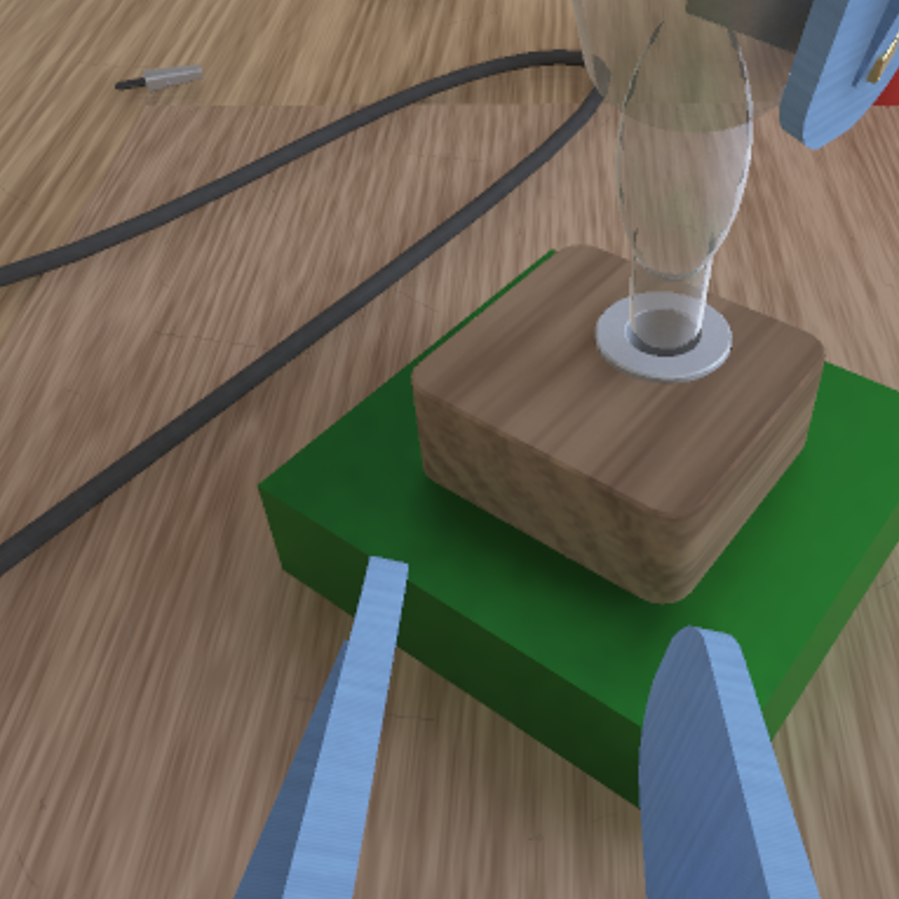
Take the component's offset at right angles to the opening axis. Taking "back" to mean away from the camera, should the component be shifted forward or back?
back
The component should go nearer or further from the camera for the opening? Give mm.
Further, 7.7 mm.
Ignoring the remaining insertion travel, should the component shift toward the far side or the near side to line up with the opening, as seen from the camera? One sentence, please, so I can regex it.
It should shift toward the far side.
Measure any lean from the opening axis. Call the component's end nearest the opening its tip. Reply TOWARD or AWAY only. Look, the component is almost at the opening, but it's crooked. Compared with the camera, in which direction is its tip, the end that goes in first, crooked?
AWAY
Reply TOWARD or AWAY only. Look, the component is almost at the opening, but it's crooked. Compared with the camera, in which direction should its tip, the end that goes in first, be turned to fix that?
TOWARD
